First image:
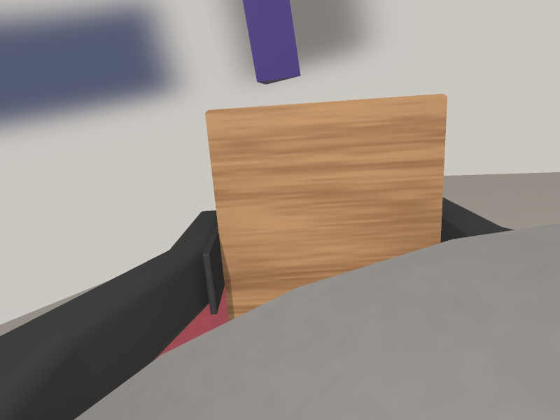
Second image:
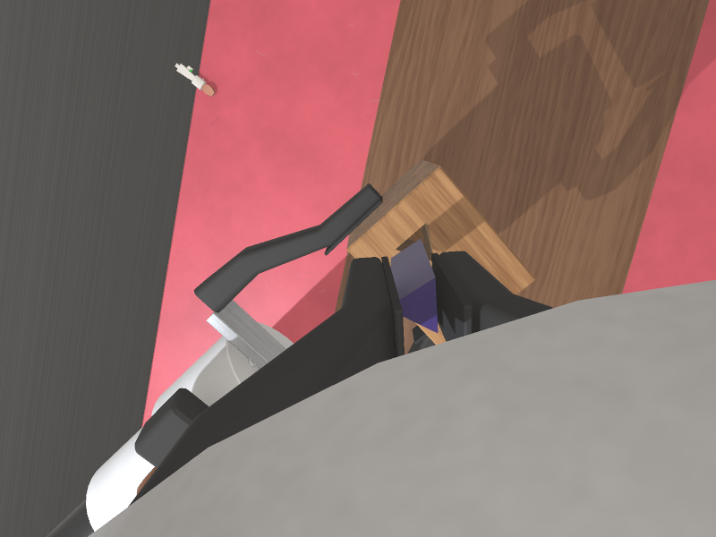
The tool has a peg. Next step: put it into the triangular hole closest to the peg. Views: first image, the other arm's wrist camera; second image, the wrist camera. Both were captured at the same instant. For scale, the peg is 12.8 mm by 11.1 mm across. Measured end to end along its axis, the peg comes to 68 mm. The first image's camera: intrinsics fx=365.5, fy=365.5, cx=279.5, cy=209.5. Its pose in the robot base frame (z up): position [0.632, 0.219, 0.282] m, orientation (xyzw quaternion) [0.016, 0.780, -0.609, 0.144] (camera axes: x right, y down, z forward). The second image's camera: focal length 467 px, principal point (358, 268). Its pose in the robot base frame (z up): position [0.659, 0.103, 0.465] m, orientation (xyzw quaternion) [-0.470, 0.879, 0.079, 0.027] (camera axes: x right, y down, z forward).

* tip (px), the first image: (274, 80)
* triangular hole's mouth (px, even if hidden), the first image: (276, 107)
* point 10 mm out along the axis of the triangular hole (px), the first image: (274, 71)
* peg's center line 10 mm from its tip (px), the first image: (268, 42)
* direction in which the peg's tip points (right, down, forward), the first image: [0.17, 0.95, 0.25]
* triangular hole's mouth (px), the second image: (419, 244)
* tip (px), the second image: (411, 256)
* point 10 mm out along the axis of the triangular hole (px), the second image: (422, 250)
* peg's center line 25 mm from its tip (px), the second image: (413, 269)
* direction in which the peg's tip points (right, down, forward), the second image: [0.09, -0.19, 0.98]
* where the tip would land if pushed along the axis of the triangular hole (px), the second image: (410, 252)
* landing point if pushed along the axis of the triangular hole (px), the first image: (276, 106)

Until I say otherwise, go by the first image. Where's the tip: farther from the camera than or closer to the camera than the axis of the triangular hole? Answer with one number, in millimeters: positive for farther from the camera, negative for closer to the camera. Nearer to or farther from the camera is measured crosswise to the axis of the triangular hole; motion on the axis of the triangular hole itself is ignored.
-4.5

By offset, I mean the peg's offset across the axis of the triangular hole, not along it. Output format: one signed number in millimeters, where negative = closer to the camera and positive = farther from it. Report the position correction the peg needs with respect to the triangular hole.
4.5

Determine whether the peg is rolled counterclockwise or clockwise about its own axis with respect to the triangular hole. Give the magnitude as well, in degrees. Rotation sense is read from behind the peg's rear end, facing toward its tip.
7.6° clockwise

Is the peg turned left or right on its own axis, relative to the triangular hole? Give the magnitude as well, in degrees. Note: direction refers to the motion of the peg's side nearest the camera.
7.6° left

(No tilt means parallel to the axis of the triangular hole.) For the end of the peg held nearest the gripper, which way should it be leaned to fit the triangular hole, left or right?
right

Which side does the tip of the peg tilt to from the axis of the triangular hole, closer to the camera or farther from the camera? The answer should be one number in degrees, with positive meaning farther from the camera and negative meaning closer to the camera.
-0.2

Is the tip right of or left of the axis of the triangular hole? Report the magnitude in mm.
0.2 mm left

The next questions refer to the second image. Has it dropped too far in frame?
Yes

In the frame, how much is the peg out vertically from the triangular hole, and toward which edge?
2.9 mm, toward the bottom edge
